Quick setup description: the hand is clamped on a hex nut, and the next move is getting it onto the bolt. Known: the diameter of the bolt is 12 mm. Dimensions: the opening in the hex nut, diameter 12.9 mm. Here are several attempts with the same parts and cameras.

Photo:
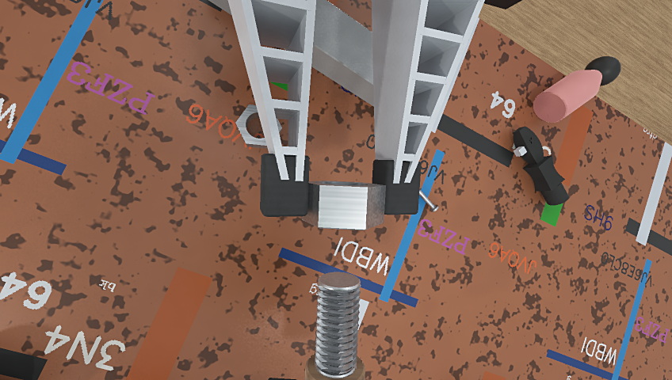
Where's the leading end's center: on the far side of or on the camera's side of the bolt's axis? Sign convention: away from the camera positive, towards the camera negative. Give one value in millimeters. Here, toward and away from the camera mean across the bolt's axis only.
0.0

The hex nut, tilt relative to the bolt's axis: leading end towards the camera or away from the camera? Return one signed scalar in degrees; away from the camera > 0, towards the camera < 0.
0

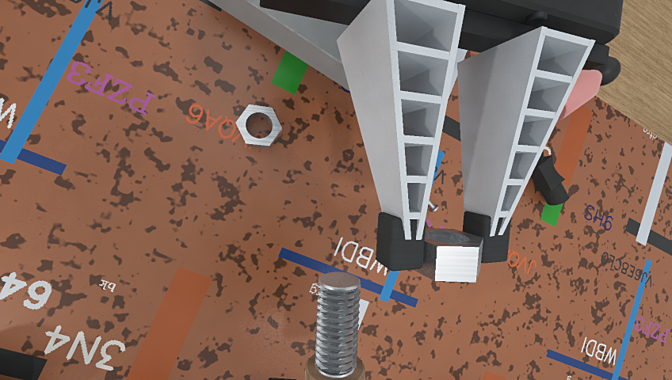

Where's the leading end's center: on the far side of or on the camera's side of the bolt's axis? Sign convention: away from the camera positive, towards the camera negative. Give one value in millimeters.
16.9

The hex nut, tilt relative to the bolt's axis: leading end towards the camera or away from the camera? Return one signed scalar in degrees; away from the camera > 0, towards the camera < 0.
3

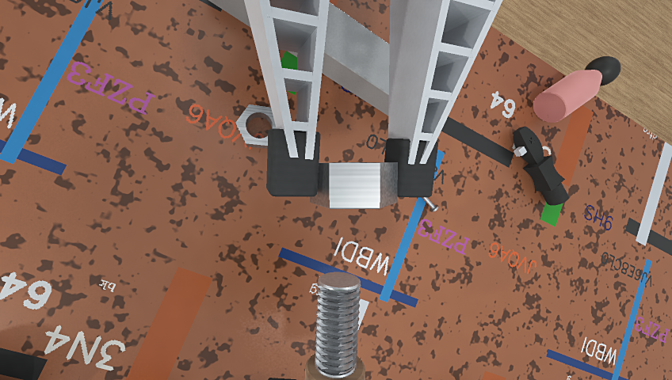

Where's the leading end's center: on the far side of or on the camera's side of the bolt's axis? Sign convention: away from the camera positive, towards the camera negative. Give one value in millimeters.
-3.2

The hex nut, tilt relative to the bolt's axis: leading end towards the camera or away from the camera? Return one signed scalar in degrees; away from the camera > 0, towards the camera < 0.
1

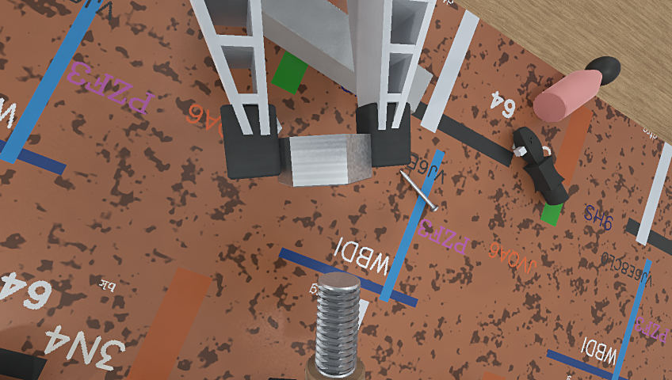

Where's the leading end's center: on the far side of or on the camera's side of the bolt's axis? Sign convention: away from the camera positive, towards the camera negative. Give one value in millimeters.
-8.6

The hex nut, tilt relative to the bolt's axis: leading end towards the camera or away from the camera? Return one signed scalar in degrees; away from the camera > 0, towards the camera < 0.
4

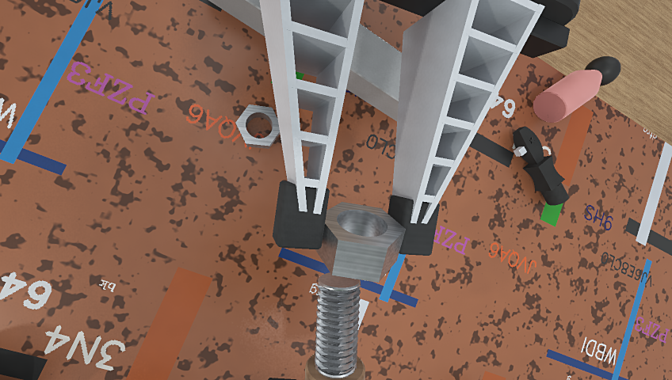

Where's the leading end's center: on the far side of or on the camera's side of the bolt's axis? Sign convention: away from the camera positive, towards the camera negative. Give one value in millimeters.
-1.2

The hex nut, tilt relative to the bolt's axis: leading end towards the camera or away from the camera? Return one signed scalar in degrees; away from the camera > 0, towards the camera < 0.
19

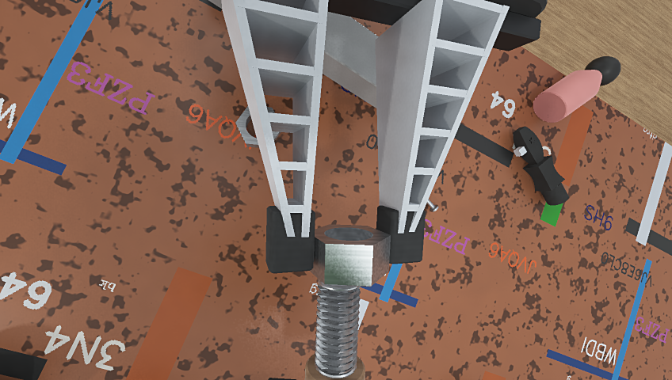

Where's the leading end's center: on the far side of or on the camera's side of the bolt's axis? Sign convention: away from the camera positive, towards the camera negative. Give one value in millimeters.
-0.5

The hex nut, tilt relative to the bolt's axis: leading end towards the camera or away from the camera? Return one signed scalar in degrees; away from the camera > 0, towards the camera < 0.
2

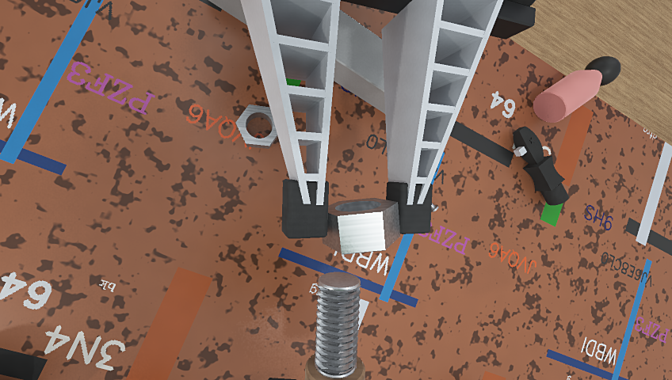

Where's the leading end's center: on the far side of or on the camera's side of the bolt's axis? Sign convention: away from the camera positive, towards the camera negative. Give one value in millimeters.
5.2

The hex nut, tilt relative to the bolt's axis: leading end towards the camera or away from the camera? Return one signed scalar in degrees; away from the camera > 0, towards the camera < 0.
4
